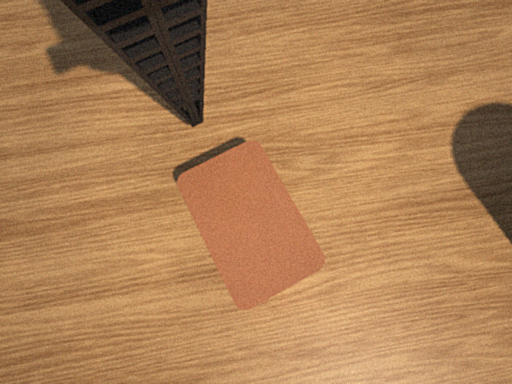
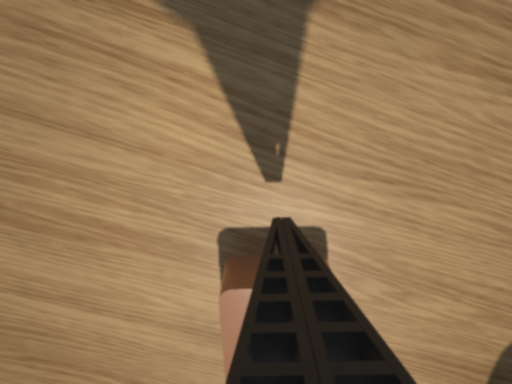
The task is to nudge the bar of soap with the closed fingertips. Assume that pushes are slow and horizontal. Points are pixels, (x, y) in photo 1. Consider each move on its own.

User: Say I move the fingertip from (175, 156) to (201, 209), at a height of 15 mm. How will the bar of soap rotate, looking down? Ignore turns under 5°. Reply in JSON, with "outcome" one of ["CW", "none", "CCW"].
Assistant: {"outcome": "CCW"}

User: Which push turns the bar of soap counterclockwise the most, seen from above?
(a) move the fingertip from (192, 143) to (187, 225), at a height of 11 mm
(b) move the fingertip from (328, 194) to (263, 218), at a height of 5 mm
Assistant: (a)

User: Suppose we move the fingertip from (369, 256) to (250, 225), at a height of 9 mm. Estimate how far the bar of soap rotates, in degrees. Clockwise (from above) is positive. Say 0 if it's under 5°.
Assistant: 11

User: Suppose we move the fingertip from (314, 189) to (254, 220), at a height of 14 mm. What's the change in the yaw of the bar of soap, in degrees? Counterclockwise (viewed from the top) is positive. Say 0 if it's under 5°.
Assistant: 0

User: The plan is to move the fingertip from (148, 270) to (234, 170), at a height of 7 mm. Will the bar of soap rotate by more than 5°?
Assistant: Yes.

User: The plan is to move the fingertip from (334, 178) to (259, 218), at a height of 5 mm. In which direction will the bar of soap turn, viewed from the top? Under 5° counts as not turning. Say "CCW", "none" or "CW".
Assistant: none
